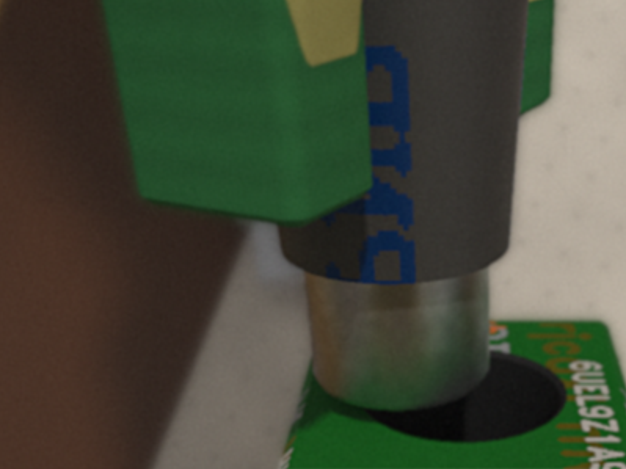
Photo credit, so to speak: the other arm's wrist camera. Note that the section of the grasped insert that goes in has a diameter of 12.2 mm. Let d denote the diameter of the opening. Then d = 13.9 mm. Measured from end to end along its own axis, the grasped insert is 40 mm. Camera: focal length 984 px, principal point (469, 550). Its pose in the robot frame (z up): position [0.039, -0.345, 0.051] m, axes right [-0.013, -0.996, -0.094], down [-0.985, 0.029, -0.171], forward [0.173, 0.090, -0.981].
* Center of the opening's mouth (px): (463, 391)
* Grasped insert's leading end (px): (401, 371)
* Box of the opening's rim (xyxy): [364, 350, 561, 439]
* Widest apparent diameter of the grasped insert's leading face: 166 px
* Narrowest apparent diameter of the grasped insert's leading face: 72 px
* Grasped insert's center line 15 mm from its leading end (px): (391, 144)
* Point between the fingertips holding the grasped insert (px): (378, 144)
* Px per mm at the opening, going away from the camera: 6.5
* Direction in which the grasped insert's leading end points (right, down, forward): [0.00, 0.81, 0.58]
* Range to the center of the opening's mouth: 7.0 cm
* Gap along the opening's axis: 1.5 mm
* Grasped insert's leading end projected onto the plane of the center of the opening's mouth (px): (402, 391)

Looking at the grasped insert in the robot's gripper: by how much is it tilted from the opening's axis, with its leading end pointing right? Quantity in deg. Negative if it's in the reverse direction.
0

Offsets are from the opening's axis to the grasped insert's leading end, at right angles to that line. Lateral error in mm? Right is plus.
-4.3 mm

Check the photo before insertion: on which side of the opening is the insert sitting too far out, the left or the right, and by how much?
The left, 4.3 mm

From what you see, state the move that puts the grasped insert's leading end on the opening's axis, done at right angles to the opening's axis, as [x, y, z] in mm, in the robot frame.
[-0.1, -4.3, -0.4]

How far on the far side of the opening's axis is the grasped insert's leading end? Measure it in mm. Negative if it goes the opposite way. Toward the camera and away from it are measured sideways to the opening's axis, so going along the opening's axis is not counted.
+0.2

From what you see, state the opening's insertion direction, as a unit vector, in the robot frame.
[-0.70, 0.08, -0.71]
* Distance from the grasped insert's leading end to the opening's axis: 4.3 mm
